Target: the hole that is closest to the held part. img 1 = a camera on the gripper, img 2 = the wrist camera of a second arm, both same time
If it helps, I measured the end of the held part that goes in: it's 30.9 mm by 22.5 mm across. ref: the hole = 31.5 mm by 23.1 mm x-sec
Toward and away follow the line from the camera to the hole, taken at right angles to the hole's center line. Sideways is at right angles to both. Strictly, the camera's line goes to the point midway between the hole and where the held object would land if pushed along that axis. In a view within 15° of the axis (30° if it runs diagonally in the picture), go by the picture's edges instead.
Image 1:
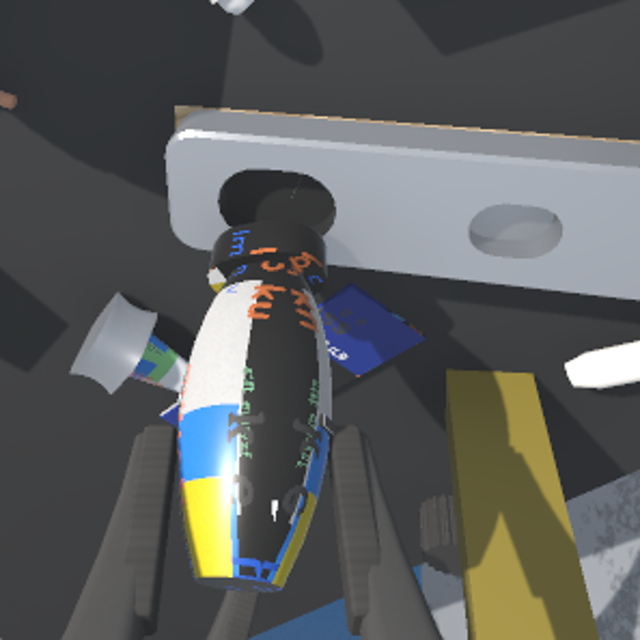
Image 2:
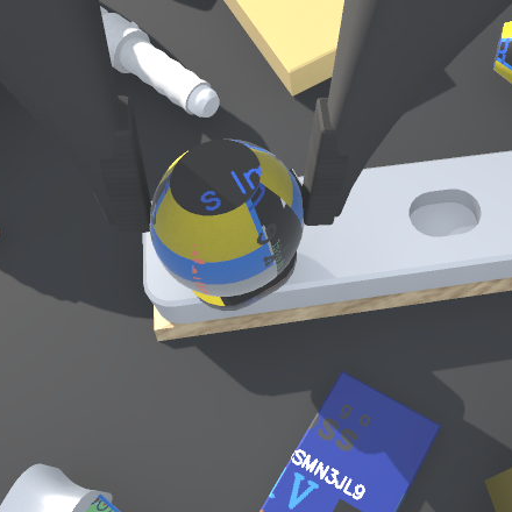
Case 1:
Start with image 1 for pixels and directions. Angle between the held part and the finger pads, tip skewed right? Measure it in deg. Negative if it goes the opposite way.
6

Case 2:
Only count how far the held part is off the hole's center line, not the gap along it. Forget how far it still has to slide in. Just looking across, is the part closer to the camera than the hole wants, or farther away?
farther away

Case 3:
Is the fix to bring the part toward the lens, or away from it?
Toward the lens, 10 mm.

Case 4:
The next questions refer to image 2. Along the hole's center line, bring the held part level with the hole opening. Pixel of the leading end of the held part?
[245, 270]

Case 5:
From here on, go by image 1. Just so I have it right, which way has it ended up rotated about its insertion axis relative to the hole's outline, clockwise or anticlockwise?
Anticlockwise

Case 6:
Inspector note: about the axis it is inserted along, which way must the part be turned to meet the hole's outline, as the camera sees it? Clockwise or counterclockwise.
clockwise

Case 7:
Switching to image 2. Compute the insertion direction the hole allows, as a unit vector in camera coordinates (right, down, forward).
[-0.03, 0.44, 0.90]

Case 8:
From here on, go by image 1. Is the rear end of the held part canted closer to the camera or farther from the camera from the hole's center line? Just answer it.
Farther

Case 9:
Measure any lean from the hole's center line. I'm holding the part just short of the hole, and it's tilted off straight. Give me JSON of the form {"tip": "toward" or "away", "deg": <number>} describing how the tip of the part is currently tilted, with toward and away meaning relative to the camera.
{"tip": "toward", "deg": 15}

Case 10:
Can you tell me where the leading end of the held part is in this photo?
[269, 246]

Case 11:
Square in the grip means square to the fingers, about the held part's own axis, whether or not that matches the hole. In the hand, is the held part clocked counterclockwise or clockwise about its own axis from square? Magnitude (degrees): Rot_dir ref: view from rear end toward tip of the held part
Counterclockwise, 25°

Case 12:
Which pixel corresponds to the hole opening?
[276, 207]

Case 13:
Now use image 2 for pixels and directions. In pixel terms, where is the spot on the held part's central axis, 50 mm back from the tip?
[227, 214]

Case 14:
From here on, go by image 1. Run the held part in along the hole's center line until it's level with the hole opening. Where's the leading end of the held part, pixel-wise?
[271, 238]

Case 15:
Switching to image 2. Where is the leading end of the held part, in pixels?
[243, 264]

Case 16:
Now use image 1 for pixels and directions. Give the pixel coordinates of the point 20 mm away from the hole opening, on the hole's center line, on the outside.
[264, 256]

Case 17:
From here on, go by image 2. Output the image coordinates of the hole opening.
[246, 238]

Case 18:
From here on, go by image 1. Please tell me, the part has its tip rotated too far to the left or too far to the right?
Too far to the left.

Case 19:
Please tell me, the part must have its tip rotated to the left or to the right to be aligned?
To the right.

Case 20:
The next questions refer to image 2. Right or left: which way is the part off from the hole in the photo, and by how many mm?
Left, 3 mm

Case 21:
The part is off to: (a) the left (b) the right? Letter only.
a
